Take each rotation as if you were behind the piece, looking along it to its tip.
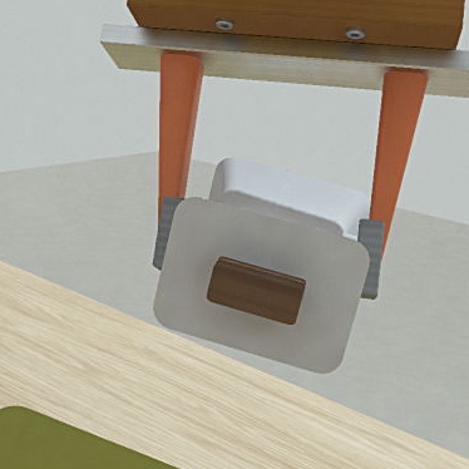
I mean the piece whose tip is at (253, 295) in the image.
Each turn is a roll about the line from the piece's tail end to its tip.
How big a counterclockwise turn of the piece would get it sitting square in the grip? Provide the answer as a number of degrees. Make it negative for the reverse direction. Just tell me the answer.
-9
